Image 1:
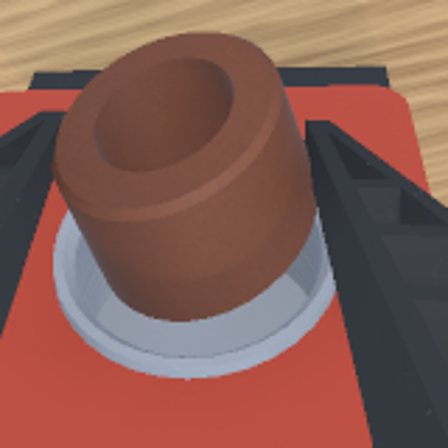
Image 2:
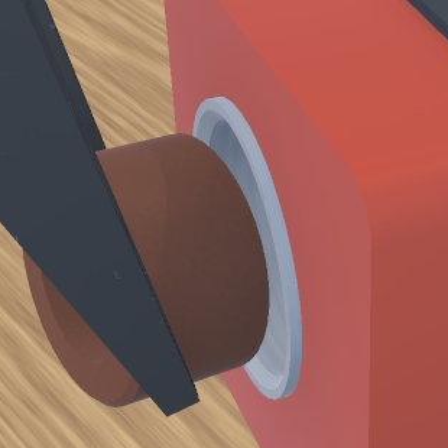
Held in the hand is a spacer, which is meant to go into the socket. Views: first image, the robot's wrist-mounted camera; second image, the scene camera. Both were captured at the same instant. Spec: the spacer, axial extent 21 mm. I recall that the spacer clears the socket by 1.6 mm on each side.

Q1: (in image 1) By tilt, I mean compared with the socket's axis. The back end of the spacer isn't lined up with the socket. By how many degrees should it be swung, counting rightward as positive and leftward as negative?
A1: +15°
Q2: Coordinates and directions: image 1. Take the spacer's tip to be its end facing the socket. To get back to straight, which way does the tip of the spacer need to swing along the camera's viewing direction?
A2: Toward the camera
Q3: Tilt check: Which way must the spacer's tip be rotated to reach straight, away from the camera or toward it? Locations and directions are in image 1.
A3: The tip must be rotated 5° toward the camera.
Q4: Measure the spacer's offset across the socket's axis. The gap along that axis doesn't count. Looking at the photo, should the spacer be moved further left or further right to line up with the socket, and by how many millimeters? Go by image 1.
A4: Further left, 2 mm
